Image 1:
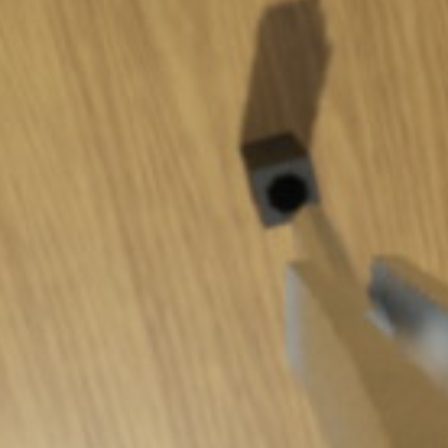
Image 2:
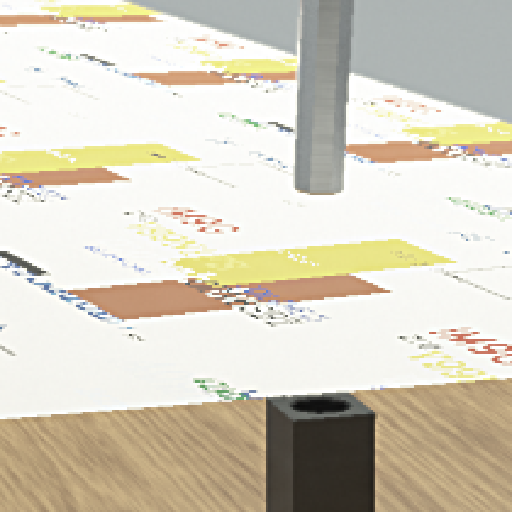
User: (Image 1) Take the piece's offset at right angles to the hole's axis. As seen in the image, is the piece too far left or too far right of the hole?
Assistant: Too far right
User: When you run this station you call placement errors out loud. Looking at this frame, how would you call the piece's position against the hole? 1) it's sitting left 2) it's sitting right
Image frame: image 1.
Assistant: 2
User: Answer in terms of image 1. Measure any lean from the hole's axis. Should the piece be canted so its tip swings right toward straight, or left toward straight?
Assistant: Left
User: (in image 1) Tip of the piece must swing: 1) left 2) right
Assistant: 1
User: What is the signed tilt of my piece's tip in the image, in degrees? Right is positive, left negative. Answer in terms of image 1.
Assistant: 2°
